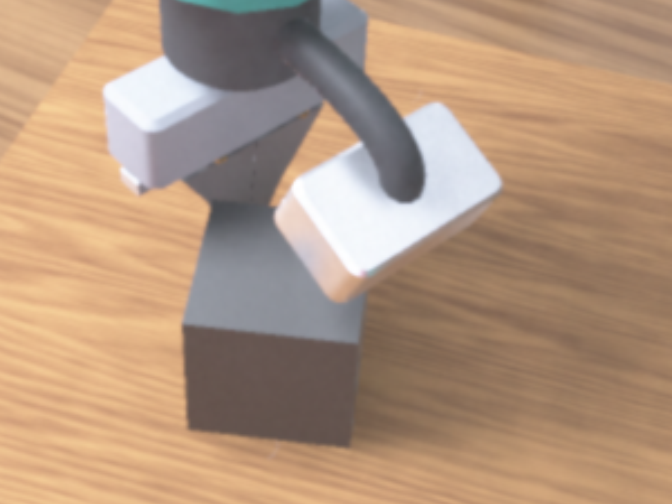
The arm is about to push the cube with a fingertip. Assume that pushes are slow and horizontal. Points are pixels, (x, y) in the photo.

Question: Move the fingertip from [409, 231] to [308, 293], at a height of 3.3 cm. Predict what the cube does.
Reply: It slides along with almost no turn.
